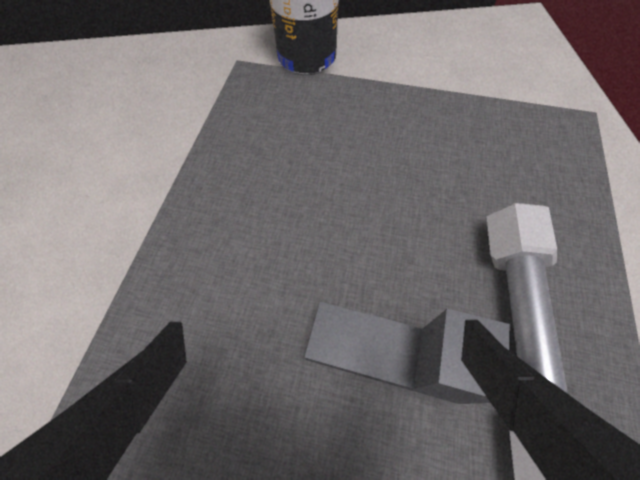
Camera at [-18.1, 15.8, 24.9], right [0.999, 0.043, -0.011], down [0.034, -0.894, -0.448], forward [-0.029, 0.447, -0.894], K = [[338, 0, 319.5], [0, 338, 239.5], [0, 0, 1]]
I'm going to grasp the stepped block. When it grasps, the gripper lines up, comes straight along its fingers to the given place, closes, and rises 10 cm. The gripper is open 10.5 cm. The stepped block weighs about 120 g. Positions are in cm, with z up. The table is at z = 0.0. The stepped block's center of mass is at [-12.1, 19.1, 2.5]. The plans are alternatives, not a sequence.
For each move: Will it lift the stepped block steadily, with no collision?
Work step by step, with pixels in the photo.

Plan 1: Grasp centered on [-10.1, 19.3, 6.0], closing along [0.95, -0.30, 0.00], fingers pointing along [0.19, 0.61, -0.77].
Open fingertips: [378, 311] and [575, 379]
Their height above the table: 6.0 cm
Way in: clear.
The fingers overlap it by 1.5 cm from their tips.
Width at the pads: 3.4 cm
Once gripped, the pads press on it head-on.
Weight: about 120 g
Center of mass: [420, 354]
The pads can hold that.
Answer: Yes

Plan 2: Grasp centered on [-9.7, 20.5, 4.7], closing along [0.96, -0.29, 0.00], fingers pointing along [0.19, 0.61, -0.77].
Open fingertips: [382, 298] and [563, 357]
Their height above the table: 4.7 cm
Way in: clear.
The fingers overlap it by 3.2 cm from their tips.
Width at the pads: 3.3 cm
Once gripped, the pads press on it head-on.
Weight: about 120 g
Center of mass: [420, 354]
The pads can hold that.
Answer: Yes

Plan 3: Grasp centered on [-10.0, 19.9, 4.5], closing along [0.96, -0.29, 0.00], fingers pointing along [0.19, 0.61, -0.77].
Open fingertips: [377, 309] and [558, 370]
Their height above the table: 4.5 cm
Way in: clear.
The fingers overlap it by 3.5 cm from their tips.
Width at the pads: 3.4 cm
Once gripped, the pads press on it head-on.
Weight: about 120 g
Center of mass: [420, 354]
The pads can hold that.
Answer: Yes

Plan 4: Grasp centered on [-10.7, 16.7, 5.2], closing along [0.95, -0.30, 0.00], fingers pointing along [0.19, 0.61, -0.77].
Open fingertips: [368, 361] and [569, 435]
Their height above the table: 5.2 cm
Way in: clear.
The fingers overlap it by 0.9 cm from their tips.
Width at the pads: 3.2 cm
Once gripped, the pads press on it head-on.
Weight: about 120 g
Center of mass: [420, 354]
The pads can hold that.
Answer: Yes

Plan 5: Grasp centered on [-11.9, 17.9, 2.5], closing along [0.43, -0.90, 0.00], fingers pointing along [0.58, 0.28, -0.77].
Open fingertips: [385, 299] and [475, 470]
Their height above the table: 2.5 cm
Way in: clear.
The fingers overlap it by 2.0 cm from their tips.
They meet a corner or a slope.
That's too steep for friction to hold.
Answer: No

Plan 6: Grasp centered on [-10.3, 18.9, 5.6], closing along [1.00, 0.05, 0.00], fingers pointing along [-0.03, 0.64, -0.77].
Open fingertips: [372, 354] and [566, 352]
Their height above the table: 5.6 cm
Way in: clear.
The fingers overlap it by 2.0 cm from their tips.
Width at the pads: 3.8 cm
Once gripped, the pads press on it head-on.
Weight: about 120 g
Center of mass: [420, 354]
The pads can hold that.
Answer: Yes

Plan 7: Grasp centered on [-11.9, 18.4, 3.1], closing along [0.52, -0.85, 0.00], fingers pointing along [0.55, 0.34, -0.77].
Open fingertips: [378, 293] and [485, 455]
Their height above the table: 3.1 cm
Way in: clear.
The fingers overlap it by 2.2 cm from their tips.
They meet a corner or a slope.
That's too steep for friction to hold.
Answer: No

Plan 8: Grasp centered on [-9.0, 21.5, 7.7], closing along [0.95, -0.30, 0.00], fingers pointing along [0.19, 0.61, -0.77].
Open fingertips: [401, 264] and [608, 329]
Their height above the table: 7.7 cm
Way in: clear.
Between the pads: nothing. They close 0.8 cm to the side of it.
Answer: No
